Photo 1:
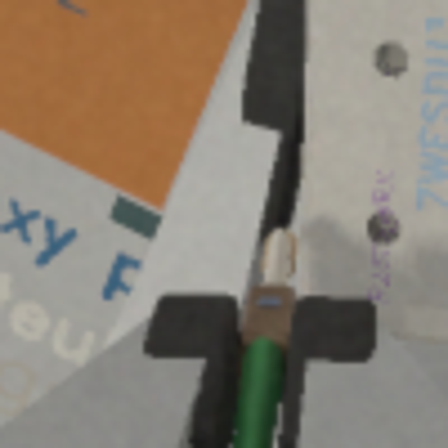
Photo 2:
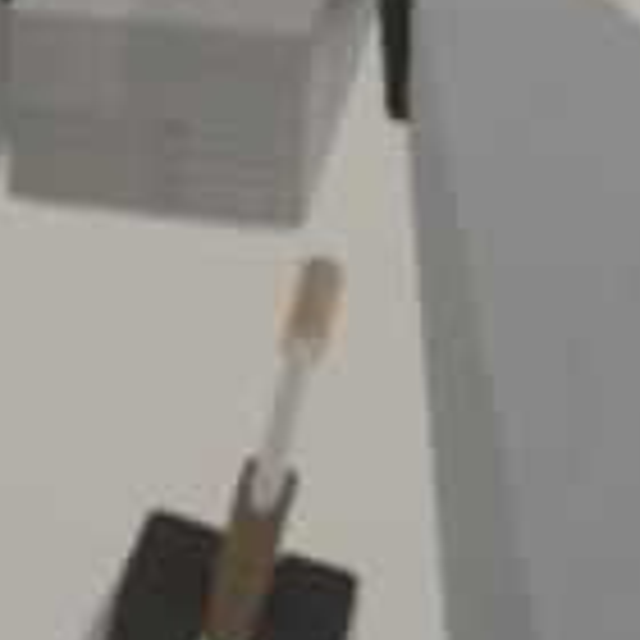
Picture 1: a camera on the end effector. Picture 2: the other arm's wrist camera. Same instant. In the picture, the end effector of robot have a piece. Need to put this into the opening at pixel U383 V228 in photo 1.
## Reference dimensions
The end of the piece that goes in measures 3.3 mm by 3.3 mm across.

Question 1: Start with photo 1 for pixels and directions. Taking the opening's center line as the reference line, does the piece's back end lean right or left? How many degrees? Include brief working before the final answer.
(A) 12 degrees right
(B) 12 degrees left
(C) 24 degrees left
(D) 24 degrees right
Tip at (281, 243)
50 mm back along its center line: (254, 438)
If it were straight, that would be at (131, 435)
The difference has a component of 119.7 px right
At about 12.0 px/mm, that's 119.7 / 12.0 = 10.0 mm
Its back end leans asin(10.0 / 50) = 12° that way, so its tip points left
Final answer: A
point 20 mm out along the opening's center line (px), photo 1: (346, 288)
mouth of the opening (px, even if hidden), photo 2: (209, 144)
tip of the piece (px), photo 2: (323, 268)
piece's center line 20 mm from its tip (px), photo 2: (270, 470)
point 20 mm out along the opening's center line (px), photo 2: (208, 367)
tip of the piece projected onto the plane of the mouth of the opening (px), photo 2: (326, 153)
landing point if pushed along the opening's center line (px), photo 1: (303, 216)
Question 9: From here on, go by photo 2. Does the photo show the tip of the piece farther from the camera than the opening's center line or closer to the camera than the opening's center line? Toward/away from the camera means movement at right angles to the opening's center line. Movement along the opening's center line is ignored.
closer
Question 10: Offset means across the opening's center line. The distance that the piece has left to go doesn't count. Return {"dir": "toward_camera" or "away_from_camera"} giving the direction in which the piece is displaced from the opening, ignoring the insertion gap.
{"dir": "toward_camera"}
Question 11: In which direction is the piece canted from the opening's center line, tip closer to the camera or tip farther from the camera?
closer
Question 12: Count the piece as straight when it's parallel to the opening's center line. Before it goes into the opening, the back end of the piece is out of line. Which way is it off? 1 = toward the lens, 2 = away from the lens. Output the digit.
2
